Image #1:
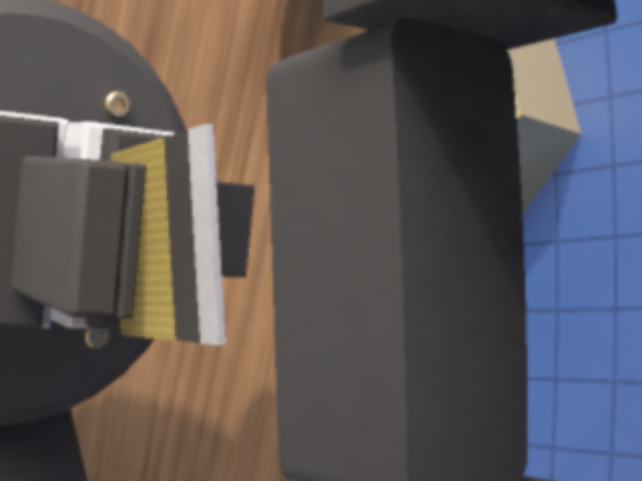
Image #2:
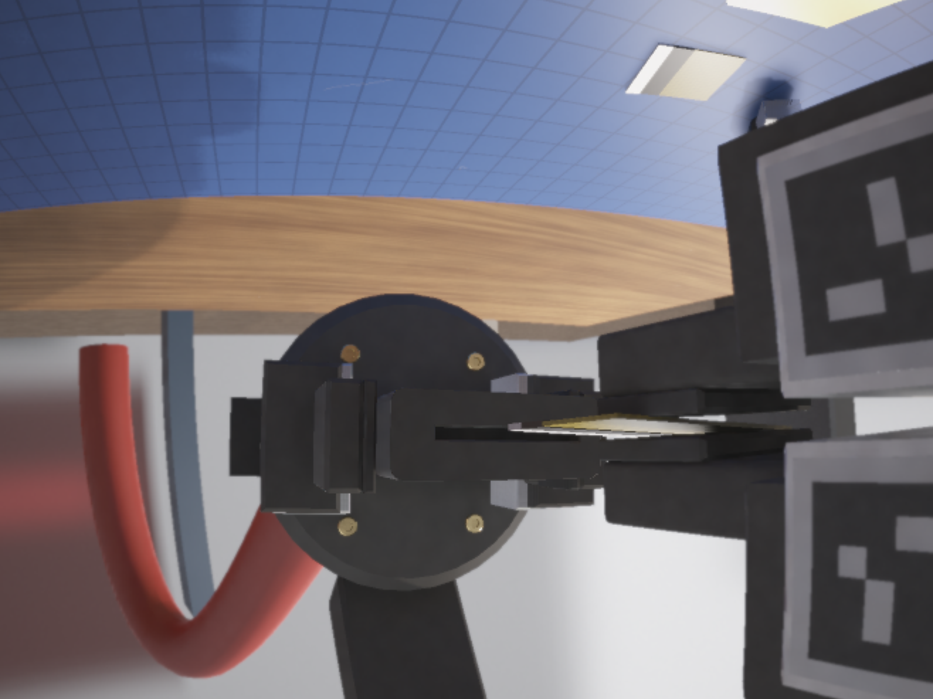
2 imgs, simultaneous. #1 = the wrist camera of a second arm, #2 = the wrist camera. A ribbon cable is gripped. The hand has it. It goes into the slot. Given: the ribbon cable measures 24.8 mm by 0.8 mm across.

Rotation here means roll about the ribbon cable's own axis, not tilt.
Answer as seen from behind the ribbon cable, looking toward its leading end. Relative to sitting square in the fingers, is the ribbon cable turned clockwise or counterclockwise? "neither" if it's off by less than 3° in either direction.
Clockwise
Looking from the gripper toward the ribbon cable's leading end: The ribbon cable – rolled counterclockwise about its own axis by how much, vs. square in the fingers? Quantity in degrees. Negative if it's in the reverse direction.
-5
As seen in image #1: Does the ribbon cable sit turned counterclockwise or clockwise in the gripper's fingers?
Counterclockwise
